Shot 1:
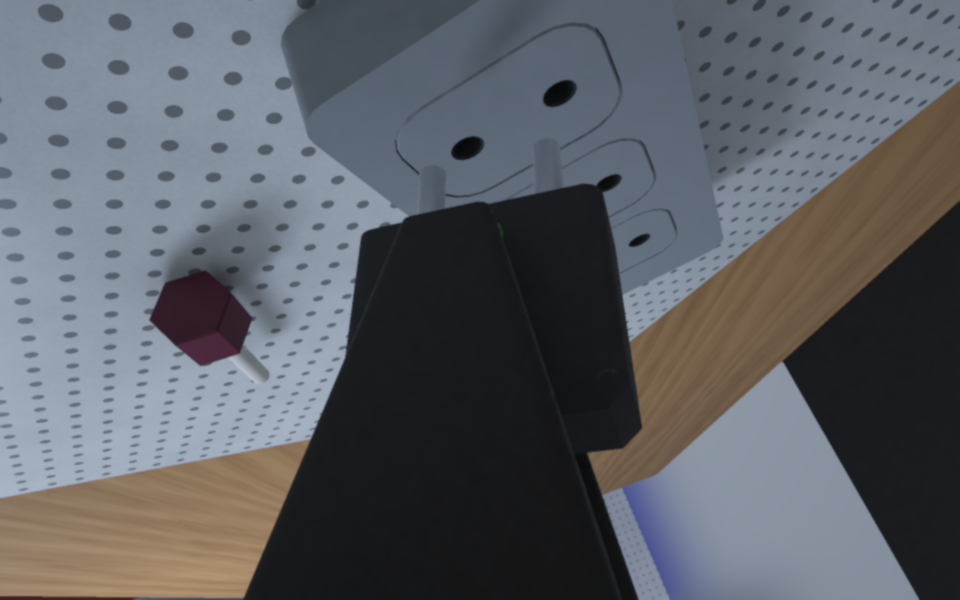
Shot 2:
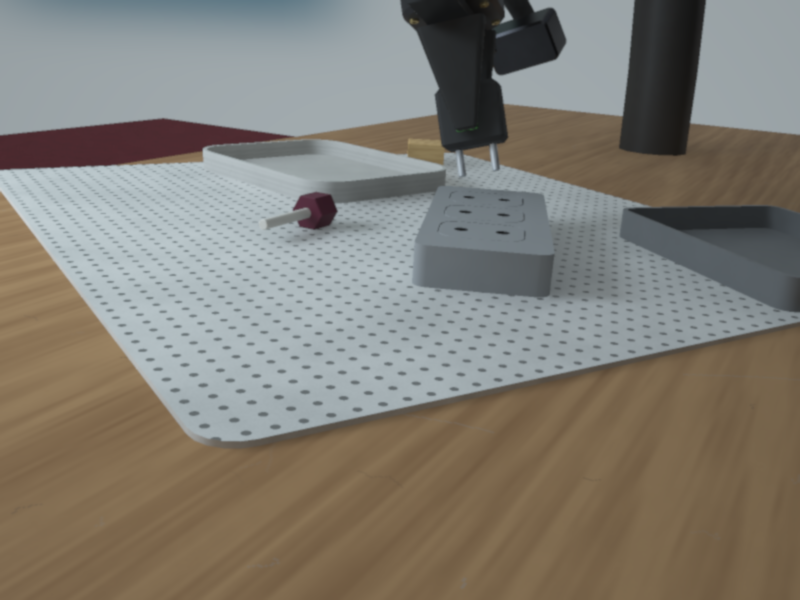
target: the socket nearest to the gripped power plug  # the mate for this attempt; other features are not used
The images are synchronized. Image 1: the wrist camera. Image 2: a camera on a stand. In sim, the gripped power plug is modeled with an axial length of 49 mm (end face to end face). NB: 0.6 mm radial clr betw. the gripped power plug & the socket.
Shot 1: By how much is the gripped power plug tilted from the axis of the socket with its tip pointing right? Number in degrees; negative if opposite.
15.3
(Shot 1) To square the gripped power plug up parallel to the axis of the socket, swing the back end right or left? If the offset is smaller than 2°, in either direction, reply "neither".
Right
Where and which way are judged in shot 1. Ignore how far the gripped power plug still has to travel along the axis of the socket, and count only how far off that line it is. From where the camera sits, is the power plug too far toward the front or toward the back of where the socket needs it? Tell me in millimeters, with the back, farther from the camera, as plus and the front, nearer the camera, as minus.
-9.2 mm
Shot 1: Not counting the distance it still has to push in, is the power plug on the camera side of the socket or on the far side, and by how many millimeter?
On the camera side, 9.2 mm.
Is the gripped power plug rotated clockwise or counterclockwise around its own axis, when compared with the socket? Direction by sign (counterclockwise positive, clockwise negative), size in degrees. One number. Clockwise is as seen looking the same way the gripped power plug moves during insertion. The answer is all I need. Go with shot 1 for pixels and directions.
-9.0
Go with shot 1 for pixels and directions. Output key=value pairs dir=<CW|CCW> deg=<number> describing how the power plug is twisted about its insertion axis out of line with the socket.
dir=CW deg=9.0
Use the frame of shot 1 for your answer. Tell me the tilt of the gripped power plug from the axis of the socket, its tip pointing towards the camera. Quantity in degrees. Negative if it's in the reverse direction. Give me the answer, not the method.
-15.2
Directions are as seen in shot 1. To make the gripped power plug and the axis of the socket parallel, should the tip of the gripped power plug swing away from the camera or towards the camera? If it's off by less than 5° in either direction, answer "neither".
Towards
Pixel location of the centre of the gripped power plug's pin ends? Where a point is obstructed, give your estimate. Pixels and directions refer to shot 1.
(488, 159)
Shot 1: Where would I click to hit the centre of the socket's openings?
(512, 121)
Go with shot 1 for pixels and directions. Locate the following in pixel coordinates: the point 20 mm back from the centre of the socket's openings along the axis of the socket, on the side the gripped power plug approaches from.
(554, 210)
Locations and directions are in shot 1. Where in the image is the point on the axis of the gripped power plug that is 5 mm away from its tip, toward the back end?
(488, 182)
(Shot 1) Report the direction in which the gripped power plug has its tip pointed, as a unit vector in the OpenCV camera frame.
[0.00, -0.82, 0.57]
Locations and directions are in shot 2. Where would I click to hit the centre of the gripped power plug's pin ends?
(479, 173)
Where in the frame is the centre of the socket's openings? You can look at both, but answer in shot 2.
(486, 198)
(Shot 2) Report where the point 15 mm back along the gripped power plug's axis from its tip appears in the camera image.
(475, 146)
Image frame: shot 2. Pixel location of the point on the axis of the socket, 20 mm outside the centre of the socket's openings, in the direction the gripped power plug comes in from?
(489, 161)
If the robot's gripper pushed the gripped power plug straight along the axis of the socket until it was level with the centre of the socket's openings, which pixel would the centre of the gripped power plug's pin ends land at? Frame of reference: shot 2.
(477, 194)
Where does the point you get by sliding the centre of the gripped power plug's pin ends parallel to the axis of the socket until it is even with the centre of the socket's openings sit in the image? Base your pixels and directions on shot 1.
(465, 107)
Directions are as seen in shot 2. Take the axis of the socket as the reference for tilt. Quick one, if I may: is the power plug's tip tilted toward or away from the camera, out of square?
Toward
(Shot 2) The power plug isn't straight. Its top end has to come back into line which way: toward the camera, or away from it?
toward
